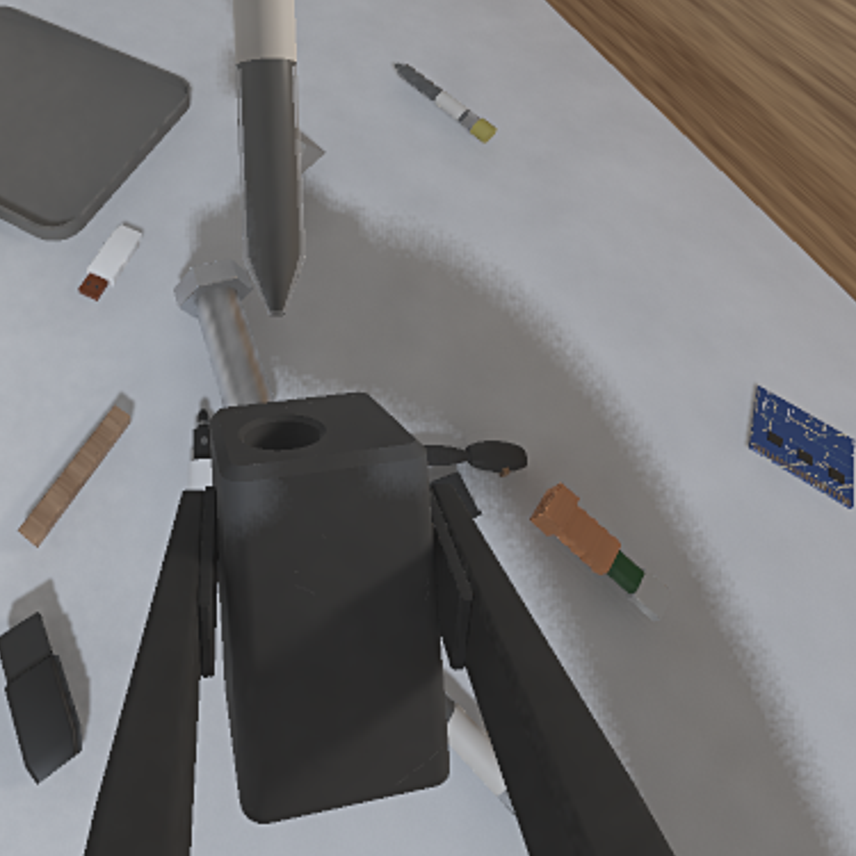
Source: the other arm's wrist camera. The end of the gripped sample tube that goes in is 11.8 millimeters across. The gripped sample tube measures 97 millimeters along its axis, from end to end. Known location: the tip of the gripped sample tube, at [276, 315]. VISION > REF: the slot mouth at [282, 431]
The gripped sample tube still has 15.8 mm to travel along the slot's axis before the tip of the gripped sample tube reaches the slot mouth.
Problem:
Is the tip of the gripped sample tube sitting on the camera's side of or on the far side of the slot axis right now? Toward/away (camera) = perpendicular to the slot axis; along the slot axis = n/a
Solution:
Far side
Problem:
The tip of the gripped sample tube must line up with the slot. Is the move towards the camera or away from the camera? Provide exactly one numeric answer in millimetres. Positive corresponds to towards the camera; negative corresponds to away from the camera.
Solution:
14.9
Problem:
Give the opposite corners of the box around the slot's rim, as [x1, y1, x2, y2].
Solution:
[243, 416, 320, 447]
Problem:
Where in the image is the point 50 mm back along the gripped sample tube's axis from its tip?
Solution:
[265, 54]
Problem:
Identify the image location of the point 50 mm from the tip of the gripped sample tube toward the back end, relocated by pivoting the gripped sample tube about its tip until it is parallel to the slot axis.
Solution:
[259, 54]
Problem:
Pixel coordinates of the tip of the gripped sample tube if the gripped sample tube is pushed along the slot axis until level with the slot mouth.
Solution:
[282, 399]
